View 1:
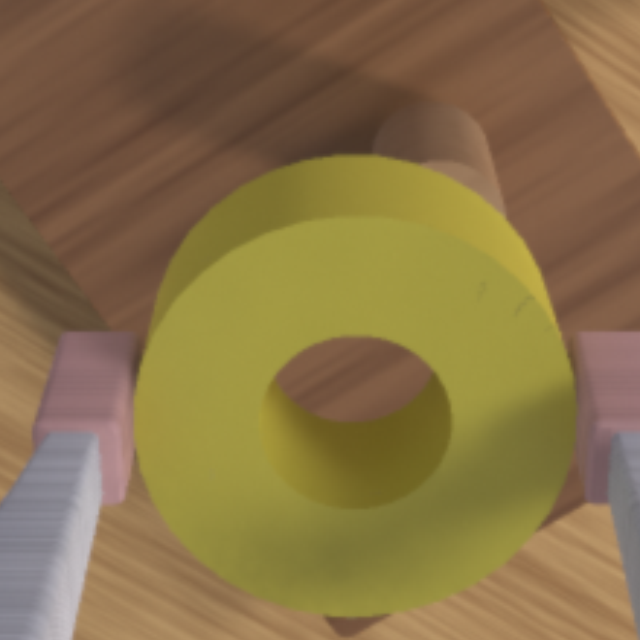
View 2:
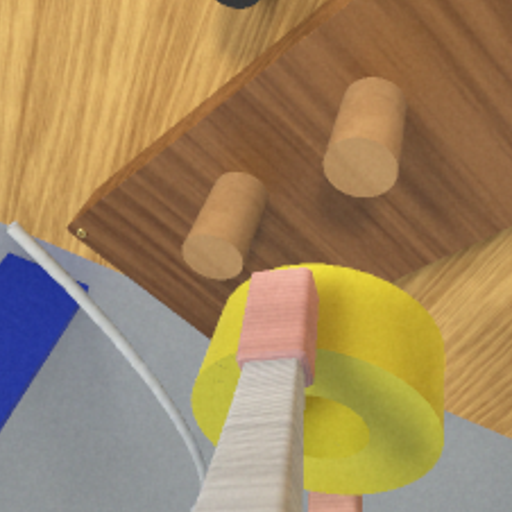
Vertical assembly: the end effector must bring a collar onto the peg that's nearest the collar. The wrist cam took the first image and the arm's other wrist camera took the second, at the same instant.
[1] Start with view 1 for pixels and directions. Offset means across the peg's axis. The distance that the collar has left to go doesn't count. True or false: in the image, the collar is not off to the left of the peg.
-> False

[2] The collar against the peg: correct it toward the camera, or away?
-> away

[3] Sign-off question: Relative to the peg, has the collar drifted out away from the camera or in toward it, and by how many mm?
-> In toward the camera, 2.8 mm
